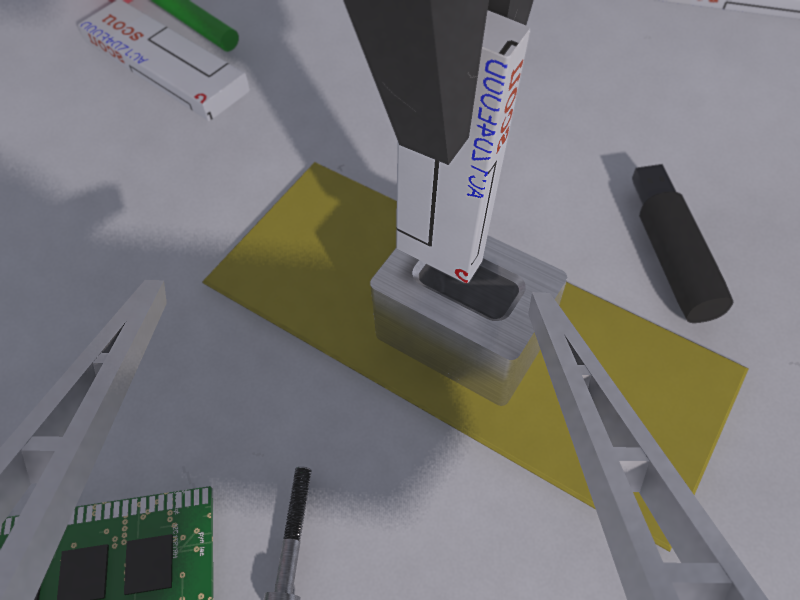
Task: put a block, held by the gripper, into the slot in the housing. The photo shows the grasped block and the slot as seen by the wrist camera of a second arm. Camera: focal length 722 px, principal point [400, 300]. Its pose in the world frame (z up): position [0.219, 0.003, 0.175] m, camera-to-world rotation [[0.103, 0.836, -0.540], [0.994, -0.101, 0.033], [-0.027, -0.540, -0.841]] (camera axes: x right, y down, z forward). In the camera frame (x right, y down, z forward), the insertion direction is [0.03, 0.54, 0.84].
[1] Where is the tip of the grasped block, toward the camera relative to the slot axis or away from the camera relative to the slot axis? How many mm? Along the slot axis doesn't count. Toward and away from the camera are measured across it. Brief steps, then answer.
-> Tip at [439, 253], slot at [468, 279]
Gap along the axis ≈ 5.1 mm
Pushed straight in, it lands at [438, 266]
Its miss has a component of 10.9 px away from the camera
Scale that way ≈ 3.55 px/mm
Offset = 10.9 / 3.55 = 3.1 mm
Answer: away, 3.1 mm

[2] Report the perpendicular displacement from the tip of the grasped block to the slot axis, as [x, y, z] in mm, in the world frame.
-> [4.4, 6.4, 0.0]

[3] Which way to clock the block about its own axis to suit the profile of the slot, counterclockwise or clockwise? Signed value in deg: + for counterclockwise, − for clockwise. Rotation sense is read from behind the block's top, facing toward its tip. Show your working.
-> Across its tip, its midline runs from [403, 236] to [475, 272]
Matched to the slot, that would run from [404, 235] to [474, 273]
So it's rolled about 2° counterclockwise
Answer: -2

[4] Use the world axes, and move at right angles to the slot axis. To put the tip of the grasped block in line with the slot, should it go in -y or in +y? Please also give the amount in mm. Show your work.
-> Move right ≈ 7.1 mm, along [0.19, 0.98, 0.00]
Move away from the camera ≈ -3.1 mm, along [-0.98, 0.19, 0.00]
y: 7.1 × 0.98 + -3.1 × 0.19 = 6.4 mm
Answer: +y, 6.4 mm

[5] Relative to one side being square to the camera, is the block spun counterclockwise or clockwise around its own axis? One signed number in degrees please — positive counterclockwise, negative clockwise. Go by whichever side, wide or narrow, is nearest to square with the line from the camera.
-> -24

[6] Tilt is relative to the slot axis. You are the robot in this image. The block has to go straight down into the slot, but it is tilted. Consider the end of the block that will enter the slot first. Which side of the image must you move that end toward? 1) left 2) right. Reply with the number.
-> 2

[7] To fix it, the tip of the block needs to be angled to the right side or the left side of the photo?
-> It needs to be angled to the right side.

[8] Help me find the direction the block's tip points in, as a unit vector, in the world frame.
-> [-0.07, -0.03, -1.00]

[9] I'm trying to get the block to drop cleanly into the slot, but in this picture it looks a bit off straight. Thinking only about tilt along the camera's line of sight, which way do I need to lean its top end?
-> Away from the camera

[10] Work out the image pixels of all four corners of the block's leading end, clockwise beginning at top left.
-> [411, 224], [483, 259], [467, 284], [395, 248]

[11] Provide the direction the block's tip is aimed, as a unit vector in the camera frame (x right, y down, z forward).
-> [-0.01, 0.48, 0.88]

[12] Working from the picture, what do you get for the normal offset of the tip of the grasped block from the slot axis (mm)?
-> 7.7 mm
